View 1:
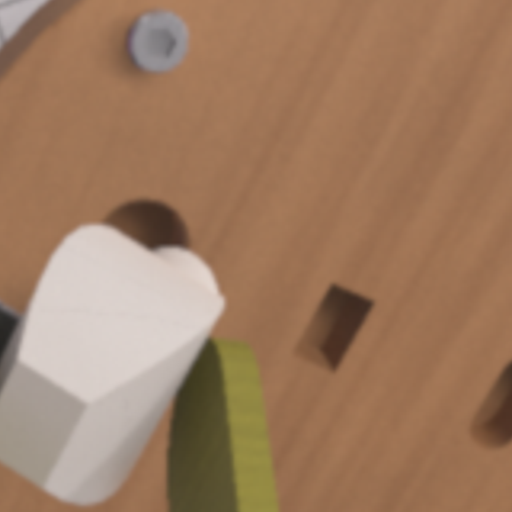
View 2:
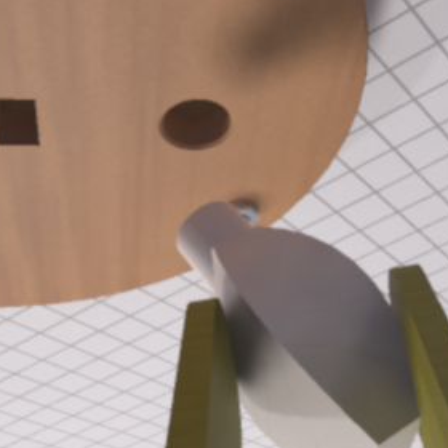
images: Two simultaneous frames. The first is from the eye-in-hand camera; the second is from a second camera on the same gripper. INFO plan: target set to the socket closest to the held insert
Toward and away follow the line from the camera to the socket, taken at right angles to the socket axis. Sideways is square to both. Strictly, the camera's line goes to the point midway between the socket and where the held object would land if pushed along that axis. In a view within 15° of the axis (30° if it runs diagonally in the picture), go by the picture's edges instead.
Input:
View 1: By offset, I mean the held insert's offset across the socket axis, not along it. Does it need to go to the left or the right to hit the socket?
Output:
left
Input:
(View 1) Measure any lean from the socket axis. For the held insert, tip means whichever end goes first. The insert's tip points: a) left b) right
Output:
b
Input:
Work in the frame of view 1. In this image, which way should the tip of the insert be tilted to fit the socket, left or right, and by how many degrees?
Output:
Left, 23 degrees
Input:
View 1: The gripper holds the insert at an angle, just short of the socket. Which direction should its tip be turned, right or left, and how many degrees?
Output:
Left, 23 degrees
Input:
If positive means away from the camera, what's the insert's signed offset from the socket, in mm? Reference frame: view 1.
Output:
-1.2 mm
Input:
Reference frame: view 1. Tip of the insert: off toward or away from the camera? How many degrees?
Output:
Away, 18°
